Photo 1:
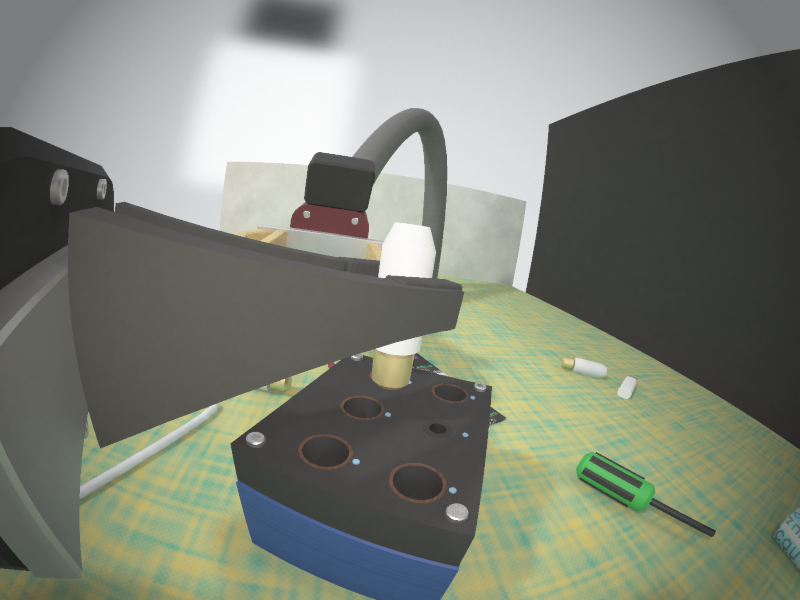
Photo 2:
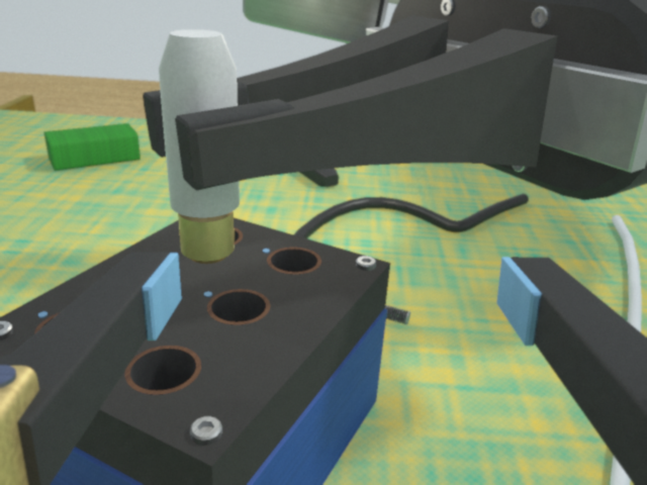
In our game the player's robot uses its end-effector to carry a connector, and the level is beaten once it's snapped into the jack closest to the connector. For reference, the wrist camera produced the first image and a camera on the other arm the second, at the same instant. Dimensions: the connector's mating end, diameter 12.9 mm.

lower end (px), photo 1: [389, 383]
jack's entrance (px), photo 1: [362, 407]
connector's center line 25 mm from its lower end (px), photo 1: [400, 312]
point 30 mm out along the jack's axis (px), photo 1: [371, 329]
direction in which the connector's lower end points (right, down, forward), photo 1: [-0.14, 0.96, 0.23]
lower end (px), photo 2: [208, 254]
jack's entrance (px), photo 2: [238, 306]
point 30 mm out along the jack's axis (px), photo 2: [235, 196]
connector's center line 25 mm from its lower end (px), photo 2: [202, 158]
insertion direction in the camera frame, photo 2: [-0.05, 0.88, 0.47]
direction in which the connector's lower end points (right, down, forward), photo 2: [-0.05, 0.88, 0.47]
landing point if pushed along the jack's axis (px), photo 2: [210, 297]
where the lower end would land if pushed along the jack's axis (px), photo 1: [385, 413]

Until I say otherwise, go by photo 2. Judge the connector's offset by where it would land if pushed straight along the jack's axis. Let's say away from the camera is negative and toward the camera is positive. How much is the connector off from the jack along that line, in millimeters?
-4.8 mm

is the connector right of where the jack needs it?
no

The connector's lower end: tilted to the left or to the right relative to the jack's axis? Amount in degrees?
0.0°
